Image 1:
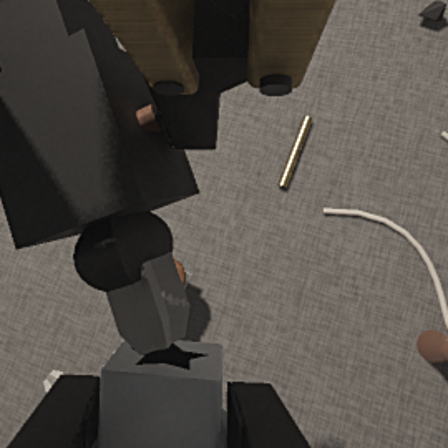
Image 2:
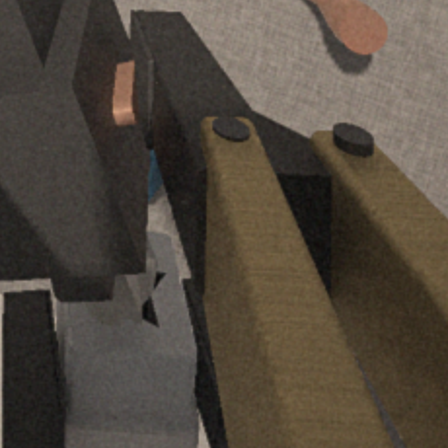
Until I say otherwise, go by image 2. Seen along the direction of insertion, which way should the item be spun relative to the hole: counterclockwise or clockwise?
It should be spun counterclockwise.

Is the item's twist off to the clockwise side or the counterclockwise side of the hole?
clockwise

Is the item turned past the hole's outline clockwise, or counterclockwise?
clockwise

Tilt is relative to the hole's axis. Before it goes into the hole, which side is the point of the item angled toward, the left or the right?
It's angled toward the right.

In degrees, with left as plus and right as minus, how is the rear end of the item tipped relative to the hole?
+22°

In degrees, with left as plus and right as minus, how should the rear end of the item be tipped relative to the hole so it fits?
-22°

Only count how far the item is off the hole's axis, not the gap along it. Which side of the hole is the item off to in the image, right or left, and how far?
Right, 0.8 mm

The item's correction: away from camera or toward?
Away from the camera.

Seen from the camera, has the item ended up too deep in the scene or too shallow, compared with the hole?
Too shallow

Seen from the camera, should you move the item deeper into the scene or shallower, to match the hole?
Deeper
